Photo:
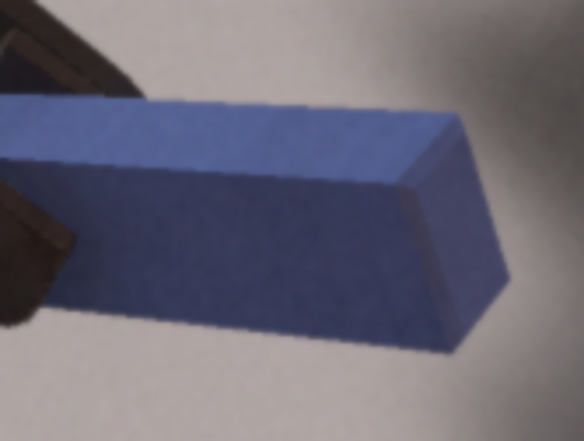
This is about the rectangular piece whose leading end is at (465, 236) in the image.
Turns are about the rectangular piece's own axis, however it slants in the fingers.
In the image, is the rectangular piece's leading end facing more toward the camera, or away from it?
toward
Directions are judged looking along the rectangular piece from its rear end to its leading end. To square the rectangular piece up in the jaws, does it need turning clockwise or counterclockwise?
clockwise
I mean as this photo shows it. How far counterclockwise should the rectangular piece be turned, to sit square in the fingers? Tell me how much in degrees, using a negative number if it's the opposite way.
+7
